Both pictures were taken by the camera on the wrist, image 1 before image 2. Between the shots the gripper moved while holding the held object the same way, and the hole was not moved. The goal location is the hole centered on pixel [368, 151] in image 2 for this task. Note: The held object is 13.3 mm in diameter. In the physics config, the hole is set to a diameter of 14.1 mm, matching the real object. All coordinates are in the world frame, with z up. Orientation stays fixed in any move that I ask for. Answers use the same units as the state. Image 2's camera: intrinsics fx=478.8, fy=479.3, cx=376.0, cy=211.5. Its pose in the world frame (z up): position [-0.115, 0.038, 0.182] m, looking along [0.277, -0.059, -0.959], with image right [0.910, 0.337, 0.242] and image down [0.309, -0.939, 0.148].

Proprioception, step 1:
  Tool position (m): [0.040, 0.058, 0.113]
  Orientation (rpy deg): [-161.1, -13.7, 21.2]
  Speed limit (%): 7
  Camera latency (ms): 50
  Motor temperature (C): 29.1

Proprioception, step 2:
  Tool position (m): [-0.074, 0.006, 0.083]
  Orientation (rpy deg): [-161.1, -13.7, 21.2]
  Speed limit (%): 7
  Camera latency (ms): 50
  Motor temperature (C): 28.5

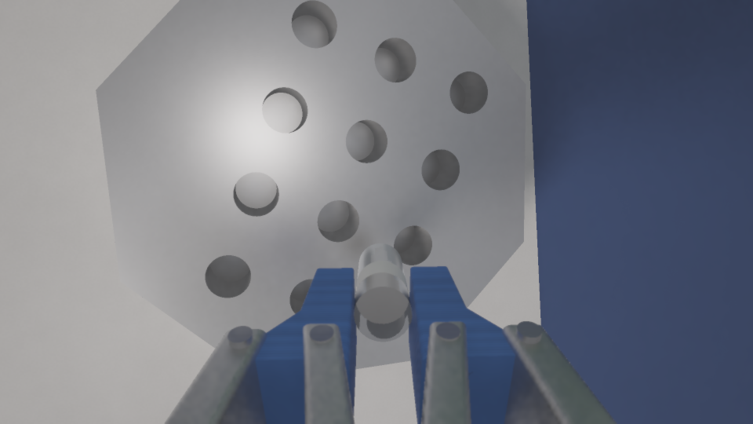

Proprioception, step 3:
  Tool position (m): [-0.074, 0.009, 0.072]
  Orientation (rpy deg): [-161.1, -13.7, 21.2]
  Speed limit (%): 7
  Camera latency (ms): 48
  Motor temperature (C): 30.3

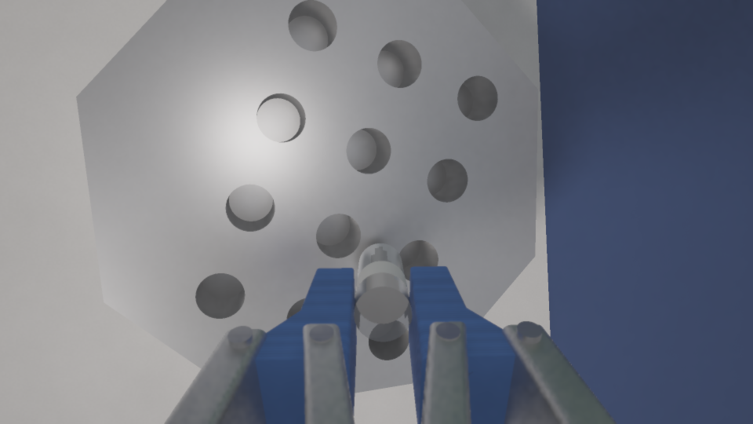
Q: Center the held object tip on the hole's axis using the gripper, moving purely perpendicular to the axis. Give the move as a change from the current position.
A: [-0.015, 0.031, 0.000]
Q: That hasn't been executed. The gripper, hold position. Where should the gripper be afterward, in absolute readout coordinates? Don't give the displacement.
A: [-0.074, 0.009, 0.072]
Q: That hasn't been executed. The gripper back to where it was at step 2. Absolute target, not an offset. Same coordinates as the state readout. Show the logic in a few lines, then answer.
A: Now at [-0.074, 0.009, 0.072]
Move by [0.000, -0.003, 0.011]
x: -0.074 + 0.000 = -0.074
y: 0.009 - 0.003 = 0.006
z: 0.072 + 0.011 = 0.083
Answer: [-0.074, 0.006, 0.083]
